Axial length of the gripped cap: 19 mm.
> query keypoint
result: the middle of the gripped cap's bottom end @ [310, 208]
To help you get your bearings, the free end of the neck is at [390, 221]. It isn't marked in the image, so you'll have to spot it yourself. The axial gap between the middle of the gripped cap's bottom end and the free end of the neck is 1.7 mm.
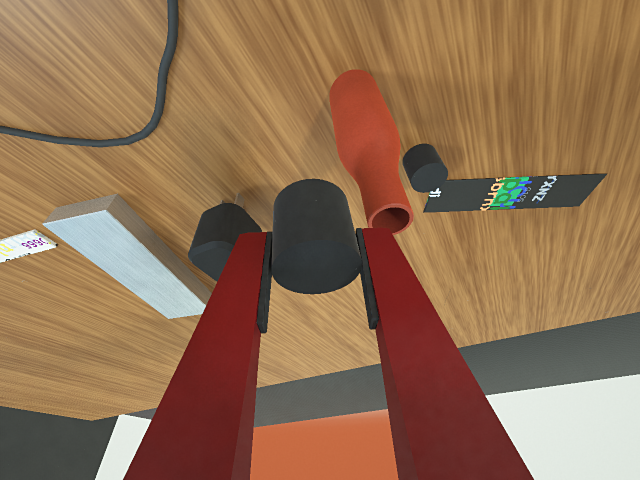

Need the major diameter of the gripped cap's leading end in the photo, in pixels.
74 px
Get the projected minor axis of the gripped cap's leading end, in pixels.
56 px
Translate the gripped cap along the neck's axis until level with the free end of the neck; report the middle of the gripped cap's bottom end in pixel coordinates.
[310, 204]
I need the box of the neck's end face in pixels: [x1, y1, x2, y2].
[367, 204, 413, 236]
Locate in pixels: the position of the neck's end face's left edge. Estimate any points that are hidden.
[367, 225]
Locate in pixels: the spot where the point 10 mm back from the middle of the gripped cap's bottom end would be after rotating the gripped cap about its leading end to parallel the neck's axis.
[311, 237]
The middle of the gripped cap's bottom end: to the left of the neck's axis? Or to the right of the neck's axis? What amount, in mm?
Left, 20.2 mm
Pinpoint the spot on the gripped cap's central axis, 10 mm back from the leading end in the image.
[313, 237]
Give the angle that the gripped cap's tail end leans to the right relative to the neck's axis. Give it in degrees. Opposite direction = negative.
3
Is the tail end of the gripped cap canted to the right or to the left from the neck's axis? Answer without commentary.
Right
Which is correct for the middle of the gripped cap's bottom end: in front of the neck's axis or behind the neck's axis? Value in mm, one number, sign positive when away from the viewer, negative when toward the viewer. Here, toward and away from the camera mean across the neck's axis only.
-11.5
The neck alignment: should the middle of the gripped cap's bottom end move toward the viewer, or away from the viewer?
Away
